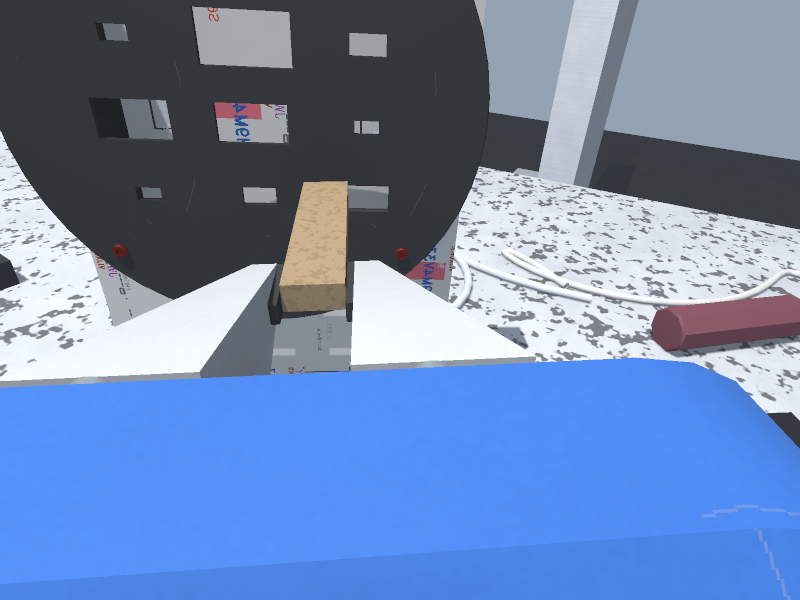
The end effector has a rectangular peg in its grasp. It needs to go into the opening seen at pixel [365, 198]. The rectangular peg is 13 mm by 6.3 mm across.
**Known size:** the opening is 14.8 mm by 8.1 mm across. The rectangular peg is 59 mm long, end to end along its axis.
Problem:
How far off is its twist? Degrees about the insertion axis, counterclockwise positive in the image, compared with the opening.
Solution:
+3
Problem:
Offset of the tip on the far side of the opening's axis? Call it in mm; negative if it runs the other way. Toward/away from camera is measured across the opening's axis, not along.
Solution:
-4.6
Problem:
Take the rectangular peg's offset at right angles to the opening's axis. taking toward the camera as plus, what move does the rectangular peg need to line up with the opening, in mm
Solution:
-4.6 mm
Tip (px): (326, 191)
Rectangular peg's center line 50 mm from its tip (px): (316, 274)
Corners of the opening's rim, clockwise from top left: (342, 185), (389, 187), (387, 210), (342, 209)
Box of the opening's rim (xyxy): [342, 185, 389, 210]
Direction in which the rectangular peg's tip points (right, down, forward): [-0.08, -0.54, 0.84]
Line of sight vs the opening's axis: 21°
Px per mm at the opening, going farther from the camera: 2.9
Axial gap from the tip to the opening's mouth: 7.9 mm
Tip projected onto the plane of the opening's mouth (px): (327, 182)
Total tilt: 0°
